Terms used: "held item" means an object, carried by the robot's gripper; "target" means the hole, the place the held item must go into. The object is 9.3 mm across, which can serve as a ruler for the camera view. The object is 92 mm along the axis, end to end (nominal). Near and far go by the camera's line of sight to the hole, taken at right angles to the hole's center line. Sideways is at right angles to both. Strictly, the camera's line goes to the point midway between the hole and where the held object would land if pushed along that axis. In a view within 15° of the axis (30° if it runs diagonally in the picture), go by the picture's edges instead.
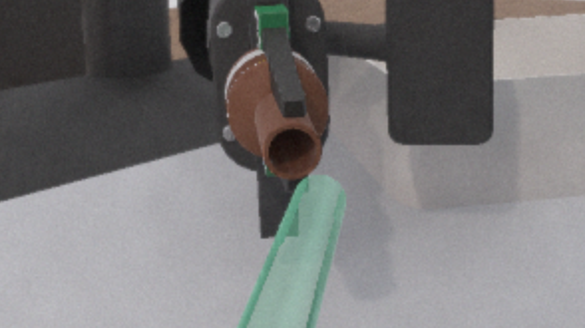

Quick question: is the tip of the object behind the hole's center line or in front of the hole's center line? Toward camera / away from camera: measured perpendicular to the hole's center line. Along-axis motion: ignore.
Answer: In front
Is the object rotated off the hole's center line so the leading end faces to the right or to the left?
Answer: Right
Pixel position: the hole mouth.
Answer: (292, 151)
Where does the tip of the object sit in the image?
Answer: (320, 199)
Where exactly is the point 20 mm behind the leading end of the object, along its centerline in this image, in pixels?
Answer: (304, 247)
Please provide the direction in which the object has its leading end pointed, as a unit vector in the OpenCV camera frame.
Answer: [0.24, -0.22, 0.95]
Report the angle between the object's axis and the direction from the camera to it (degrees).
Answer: 23
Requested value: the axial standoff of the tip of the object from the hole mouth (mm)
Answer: 41.3
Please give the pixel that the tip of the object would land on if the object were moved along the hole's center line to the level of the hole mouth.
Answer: (294, 134)
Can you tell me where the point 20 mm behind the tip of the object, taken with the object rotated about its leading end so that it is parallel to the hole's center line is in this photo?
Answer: (338, 246)
